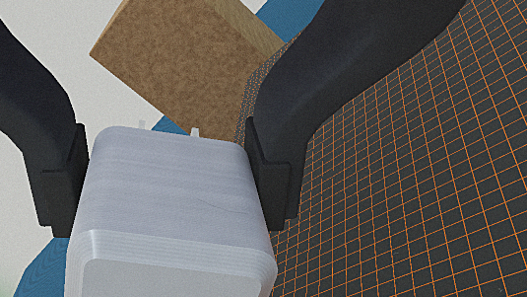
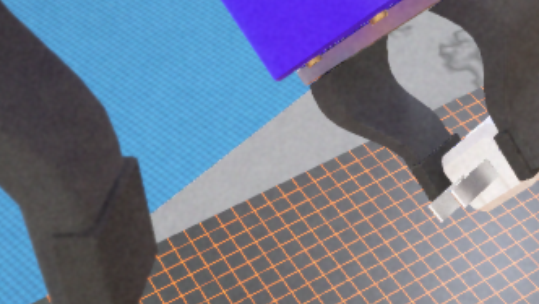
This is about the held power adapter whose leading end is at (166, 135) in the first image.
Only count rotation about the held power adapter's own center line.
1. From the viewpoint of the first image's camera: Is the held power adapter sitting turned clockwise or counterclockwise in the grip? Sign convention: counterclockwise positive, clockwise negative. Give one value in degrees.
-11
